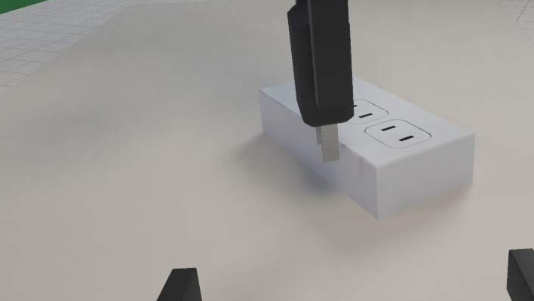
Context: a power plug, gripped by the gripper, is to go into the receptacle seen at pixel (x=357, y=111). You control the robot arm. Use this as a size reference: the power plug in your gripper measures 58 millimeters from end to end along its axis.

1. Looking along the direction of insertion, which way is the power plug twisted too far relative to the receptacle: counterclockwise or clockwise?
clockwise

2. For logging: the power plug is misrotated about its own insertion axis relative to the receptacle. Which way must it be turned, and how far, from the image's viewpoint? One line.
counterclockwise 20 degrees

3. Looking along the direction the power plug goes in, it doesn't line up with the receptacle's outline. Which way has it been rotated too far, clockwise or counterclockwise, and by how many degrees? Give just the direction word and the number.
clockwise 20

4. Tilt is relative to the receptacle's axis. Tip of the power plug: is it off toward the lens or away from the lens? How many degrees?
Away from the lens, 9°

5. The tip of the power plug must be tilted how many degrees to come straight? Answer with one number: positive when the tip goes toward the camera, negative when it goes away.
+9°

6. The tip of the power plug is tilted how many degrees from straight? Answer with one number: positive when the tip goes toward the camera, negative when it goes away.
-9°

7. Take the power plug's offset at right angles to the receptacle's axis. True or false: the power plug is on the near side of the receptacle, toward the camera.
True

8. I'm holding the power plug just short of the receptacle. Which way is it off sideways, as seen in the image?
Left.
